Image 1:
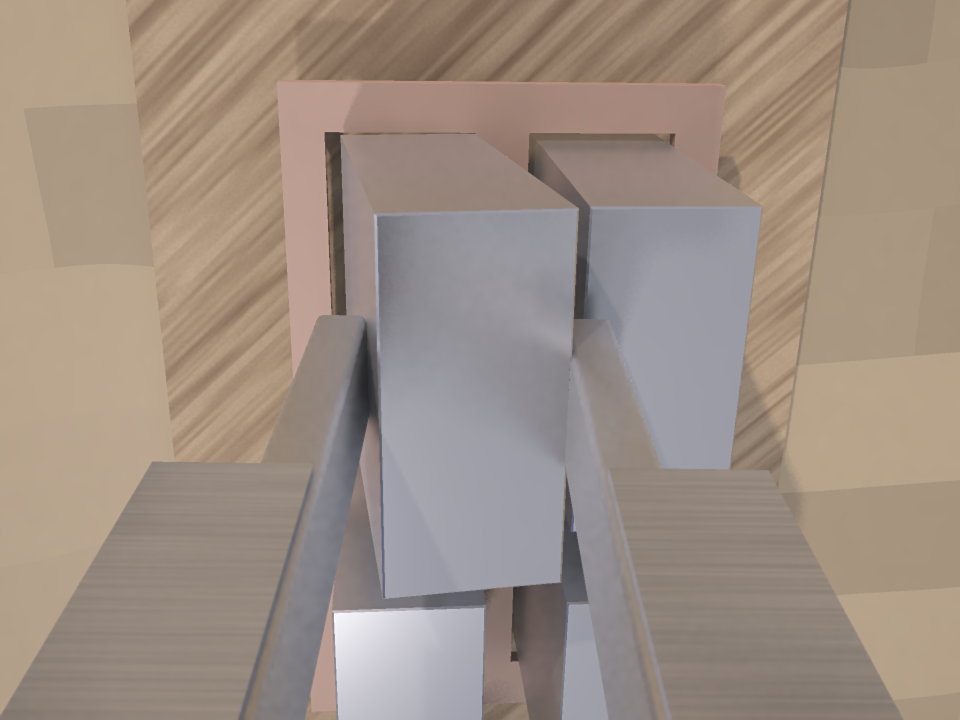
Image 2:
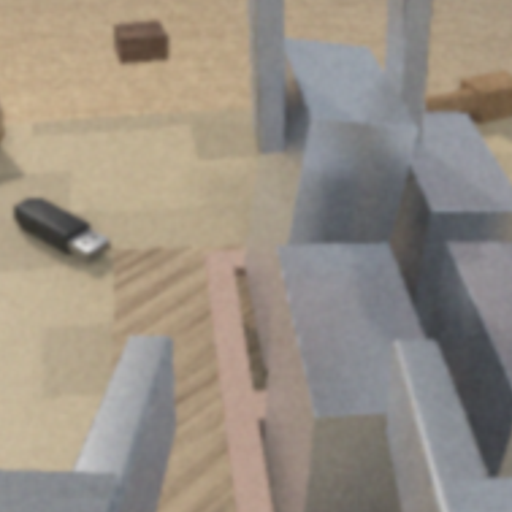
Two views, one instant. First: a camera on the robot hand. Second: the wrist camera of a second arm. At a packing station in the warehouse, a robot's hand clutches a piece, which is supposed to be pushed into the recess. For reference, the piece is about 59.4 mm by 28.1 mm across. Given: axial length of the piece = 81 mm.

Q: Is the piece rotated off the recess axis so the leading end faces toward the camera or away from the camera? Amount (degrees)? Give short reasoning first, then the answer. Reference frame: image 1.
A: Leading end at [409, 272]
50 mm back along its center line: [443, 345]
If it were straight, that would be at [415, 355]
The difference has a component of 8.0 px toward the camera
At about 5.38 px/mm, that's 8.0 / 5.38 = 1.5 mm
Its rear end leans asin(1.5 / 50) = 2° that way, so its leading end points away from the camera
=> Away, 2 deg
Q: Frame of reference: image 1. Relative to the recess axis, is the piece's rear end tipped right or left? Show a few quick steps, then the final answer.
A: Leading end at [409, 272]
50 mm back along its center line: [443, 345]
If it were straight, that would be at [415, 355]
The difference has a component of 28.7 px right
At about 5.78 px/mm, that's 28.7 / 5.78 = 5.0 mm
Its rear end leans asin(5.0 / 50) = 6° that way, so its leading end points left
=> Right
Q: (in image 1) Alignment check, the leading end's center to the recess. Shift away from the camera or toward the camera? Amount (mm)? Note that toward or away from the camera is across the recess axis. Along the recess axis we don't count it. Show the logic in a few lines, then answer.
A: Image 1: leading end at [409, 272], recess at [402, 276]
Image 2: leading end at [296, 312], recess at [291, 322]
Let g be the gap along the axis, d the offset away from image 1's camera, and s the offset to the right in image 1
s ≈ 1.7 mm
In image 1 it looks -0.8 mm out along the axis: 0.29 g + 0.96 d - 0.01 s = -0.8
In image 2 it looks 3.2 mm out along the axis: 0.78 g - 0.6 d + 0.15 s = 3.2
Solving: g = 2.6 mm, d = -1.6 mm
=> Away, 1.6 mm
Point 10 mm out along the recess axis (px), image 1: [402, 290]
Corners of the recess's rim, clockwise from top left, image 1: [324, 132], [475, 132], [471, 404], [335, 407]
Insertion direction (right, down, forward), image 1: [-0.09, -0.37, 0.92]
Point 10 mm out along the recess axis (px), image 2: [293, 297]
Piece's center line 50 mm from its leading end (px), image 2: [323, 175]
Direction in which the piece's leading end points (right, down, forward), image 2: [-0.16, 0.77, 0.62]
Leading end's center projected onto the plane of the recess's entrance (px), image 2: [295, 318]
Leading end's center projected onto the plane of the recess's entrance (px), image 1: [409, 268]
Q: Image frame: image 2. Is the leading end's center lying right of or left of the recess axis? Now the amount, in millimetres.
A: Right, 1.3 mm
